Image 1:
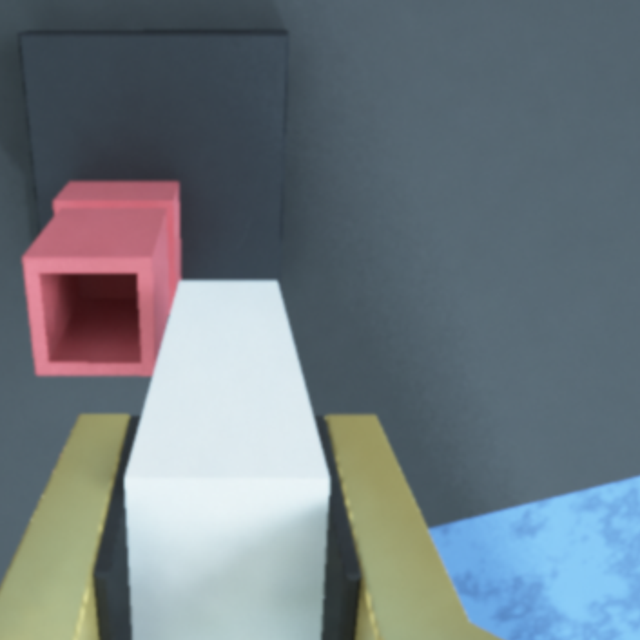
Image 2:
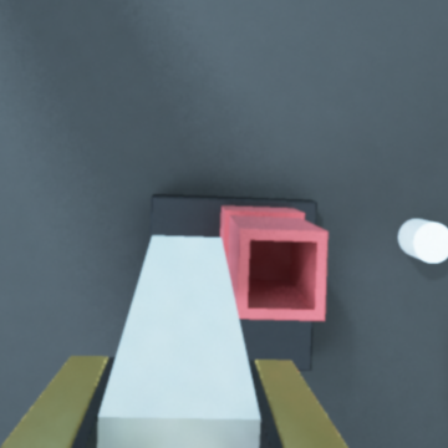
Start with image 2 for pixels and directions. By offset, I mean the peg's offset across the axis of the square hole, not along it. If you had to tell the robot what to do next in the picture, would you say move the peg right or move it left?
I'd say move it right.

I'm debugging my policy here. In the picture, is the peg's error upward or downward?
Upward

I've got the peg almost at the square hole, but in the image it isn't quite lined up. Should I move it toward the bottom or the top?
bottom

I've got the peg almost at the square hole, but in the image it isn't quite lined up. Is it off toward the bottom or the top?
top

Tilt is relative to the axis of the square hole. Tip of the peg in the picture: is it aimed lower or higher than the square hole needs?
higher

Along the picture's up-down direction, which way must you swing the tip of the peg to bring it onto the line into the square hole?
Downward
